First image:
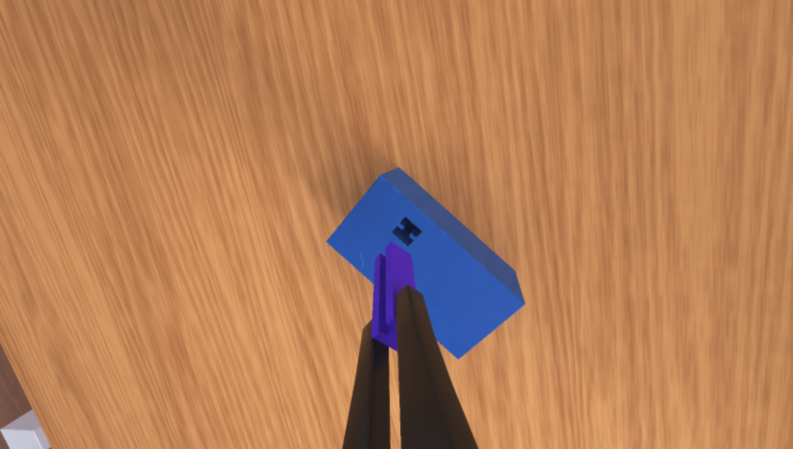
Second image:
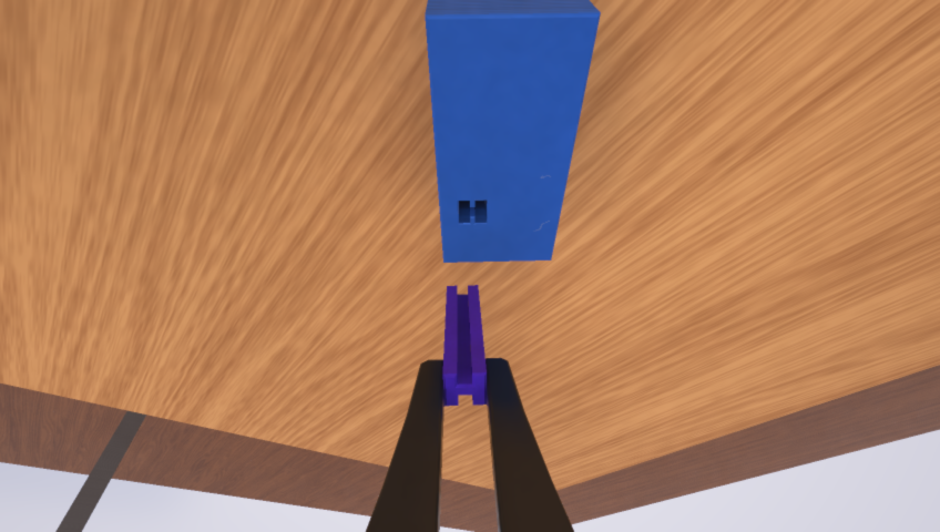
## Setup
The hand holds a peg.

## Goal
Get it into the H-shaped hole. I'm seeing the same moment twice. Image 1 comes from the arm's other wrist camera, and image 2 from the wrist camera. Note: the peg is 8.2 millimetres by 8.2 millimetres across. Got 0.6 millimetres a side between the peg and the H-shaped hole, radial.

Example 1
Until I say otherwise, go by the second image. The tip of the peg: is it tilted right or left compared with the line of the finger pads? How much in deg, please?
0°

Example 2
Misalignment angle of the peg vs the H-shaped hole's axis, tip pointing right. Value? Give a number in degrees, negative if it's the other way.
-1

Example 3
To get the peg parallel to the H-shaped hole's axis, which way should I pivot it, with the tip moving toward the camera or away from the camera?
toward

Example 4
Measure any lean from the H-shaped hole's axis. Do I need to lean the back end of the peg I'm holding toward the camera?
No.

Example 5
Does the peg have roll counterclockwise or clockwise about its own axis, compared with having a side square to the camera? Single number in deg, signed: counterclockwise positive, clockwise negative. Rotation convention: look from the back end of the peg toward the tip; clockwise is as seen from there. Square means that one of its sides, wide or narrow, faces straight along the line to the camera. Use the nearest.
0
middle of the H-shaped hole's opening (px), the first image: [406, 232]
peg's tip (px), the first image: [393, 256]
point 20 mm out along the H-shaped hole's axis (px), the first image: [396, 246]
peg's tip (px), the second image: [462, 297]
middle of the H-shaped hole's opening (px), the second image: [472, 212]
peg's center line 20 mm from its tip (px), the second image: [464, 345]
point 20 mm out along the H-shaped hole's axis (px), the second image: [474, 254]
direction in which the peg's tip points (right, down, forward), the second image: [-0.03, -0.45, 0.89]
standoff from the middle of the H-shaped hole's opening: 0.0368 m
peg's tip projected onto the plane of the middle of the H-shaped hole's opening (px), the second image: [461, 211]
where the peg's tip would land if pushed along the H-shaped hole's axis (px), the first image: [412, 226]

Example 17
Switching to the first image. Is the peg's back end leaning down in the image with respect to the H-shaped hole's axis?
yes

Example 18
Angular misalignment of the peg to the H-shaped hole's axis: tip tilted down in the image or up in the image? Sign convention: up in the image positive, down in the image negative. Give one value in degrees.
12
